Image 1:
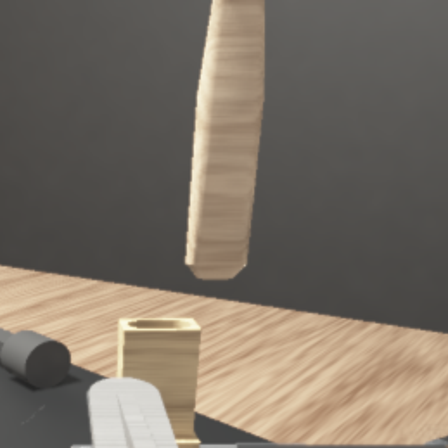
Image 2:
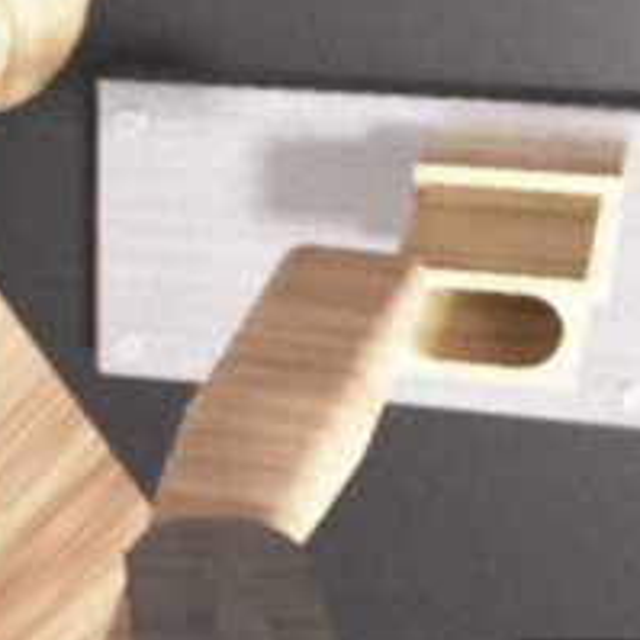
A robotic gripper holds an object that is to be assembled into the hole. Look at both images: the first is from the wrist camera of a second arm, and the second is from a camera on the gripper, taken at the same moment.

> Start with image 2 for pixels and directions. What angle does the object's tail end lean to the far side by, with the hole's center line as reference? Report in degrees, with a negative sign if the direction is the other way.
0
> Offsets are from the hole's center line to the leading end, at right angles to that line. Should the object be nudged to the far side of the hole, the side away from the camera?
Yes
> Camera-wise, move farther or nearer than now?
Farther
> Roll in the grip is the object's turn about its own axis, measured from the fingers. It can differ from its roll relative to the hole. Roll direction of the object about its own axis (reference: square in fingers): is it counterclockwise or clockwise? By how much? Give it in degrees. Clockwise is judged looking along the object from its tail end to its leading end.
0 deg
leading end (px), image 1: (214, 277)
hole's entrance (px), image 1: (159, 324)
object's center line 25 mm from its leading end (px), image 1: (222, 183)
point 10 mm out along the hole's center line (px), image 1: (160, 291)
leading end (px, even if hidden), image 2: (358, 266)
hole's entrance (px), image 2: (481, 328)
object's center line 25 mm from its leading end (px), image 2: (316, 347)
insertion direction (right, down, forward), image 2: [0.33, -0.47, 0.82]
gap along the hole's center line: 16.6 mm
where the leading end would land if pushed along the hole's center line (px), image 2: (382, 221)
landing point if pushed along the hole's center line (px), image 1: (209, 334)
